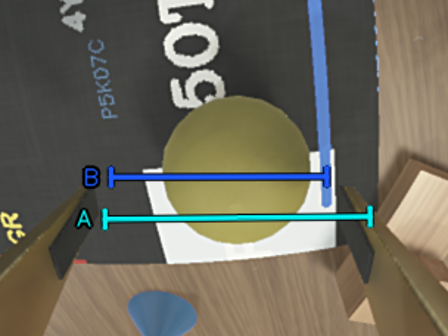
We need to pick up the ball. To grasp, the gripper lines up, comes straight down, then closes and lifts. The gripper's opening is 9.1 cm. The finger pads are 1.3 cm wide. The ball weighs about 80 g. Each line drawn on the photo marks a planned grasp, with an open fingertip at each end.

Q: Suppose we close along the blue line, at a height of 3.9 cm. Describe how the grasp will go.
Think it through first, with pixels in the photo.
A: Open fingertips: [111, 177] and [326, 176]
Way in: clear.
The fingers overlap it by 2.4 cm from their tips.
Width at the pads: 6.1 cm
Once gripped, the pads press on it about 10° from head-on.
Weight: about 80 g
Center of mass: [236, 170], 0.0 cm horizontally from the middle of where it's gripped
The pads can hold that.
Answer: It's held firmly, and lifts cleanly.
